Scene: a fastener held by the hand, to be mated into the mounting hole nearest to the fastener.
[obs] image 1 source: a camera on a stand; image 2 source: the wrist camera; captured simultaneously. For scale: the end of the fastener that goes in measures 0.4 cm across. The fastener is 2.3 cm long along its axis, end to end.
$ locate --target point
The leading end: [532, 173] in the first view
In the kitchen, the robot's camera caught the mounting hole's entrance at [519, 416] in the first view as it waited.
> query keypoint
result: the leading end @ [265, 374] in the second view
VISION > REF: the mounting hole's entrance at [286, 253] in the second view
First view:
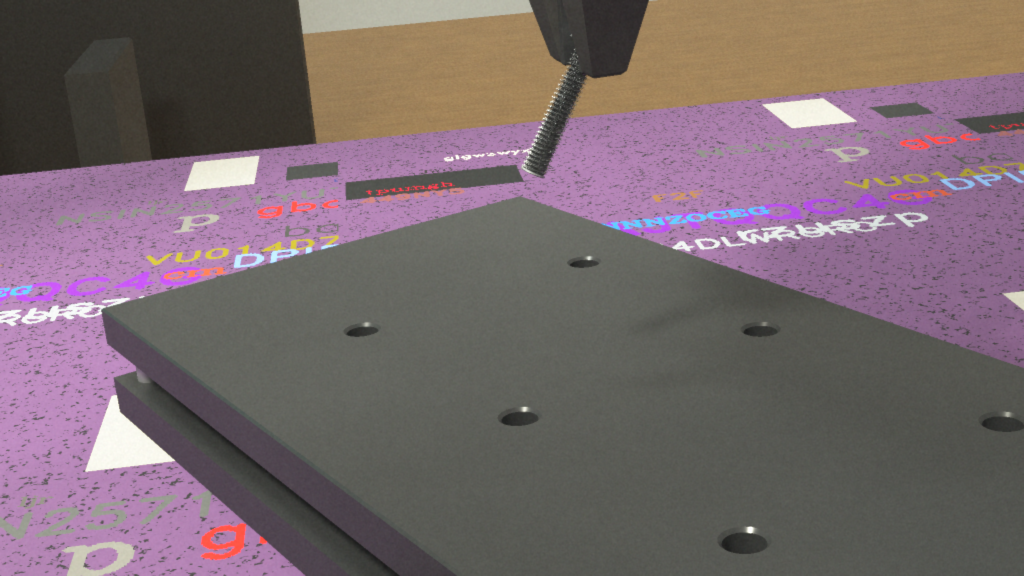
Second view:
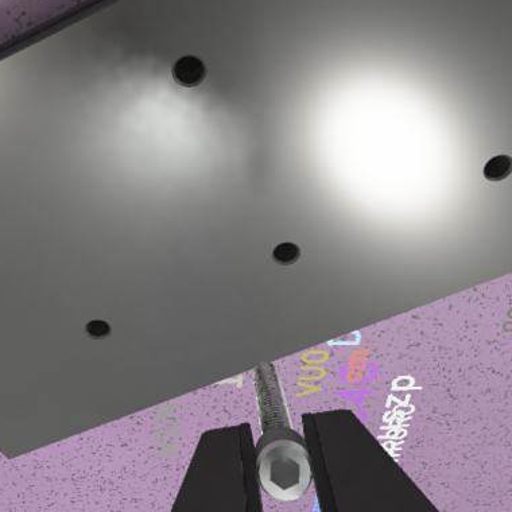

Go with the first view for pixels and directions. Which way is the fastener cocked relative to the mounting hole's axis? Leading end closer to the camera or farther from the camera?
Closer
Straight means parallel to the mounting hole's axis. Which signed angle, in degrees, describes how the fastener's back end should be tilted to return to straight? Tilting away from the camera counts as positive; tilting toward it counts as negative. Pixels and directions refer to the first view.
-9°
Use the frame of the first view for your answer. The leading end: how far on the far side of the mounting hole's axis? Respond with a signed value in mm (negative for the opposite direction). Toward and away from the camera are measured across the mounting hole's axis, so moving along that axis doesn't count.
+10.7
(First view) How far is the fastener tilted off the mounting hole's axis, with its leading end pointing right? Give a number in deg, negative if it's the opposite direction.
-28
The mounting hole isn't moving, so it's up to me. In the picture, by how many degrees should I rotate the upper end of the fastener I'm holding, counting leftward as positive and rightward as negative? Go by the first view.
28°
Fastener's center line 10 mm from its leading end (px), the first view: [560, 110]
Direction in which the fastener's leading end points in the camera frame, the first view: [-0.41, 0.90, 0.17]
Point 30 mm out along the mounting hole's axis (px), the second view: [320, 376]
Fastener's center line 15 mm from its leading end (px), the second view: [276, 428]
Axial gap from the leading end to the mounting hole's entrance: 33.8 mm
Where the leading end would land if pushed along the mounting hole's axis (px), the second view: [242, 233]
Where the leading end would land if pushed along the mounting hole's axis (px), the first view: [548, 384]
